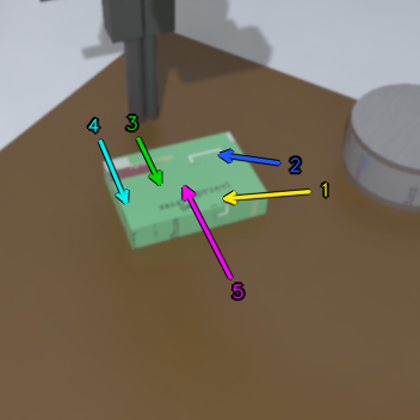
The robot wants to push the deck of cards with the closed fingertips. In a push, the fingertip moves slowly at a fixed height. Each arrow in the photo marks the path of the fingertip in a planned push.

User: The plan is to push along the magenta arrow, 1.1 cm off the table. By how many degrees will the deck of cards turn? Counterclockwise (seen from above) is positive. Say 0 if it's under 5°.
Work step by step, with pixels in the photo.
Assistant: The push goes from (230, 277) to (184, 188).
In the photo, it goes mostly up.
The center of mass is at (183, 187).
The push's line passes through the center of mass.
Pushing up, through the center of mass, slides it with almost no turn.
Answer: 0
